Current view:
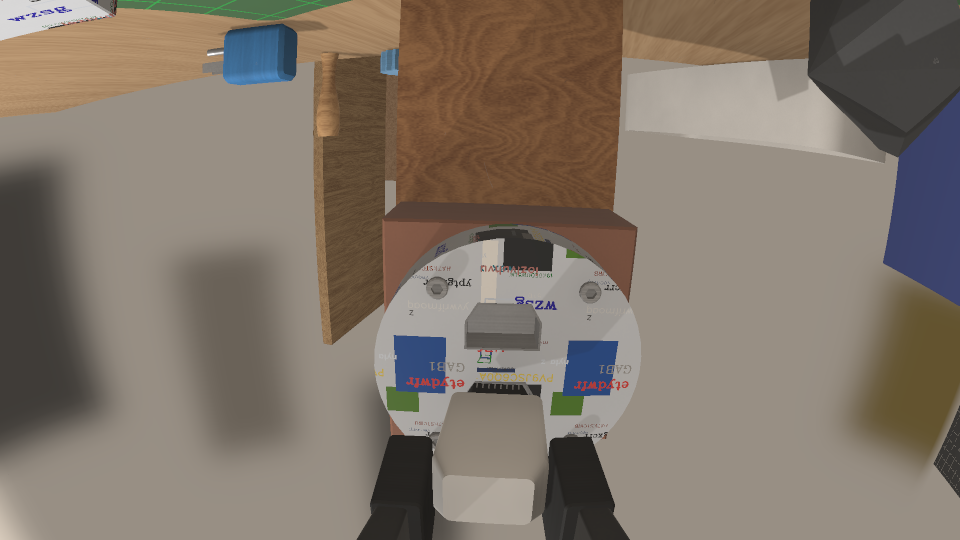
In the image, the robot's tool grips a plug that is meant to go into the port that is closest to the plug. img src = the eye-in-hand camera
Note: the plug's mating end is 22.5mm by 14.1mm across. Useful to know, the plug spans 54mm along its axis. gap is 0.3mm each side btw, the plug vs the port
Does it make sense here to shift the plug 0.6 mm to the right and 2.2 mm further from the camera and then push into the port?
Not yet. Tilt the plug's back end 4° to the right and 7° further from the camera, pivoting on its tip. Then make that move, and push it straight in.
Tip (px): (497, 403)
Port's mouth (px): (499, 402)
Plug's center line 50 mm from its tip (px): (488, 491)
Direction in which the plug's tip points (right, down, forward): [0.07, -0.17, 0.98]
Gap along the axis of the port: 4.0 mm
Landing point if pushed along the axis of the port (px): (497, 396)
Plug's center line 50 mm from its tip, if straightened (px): (503, 508)
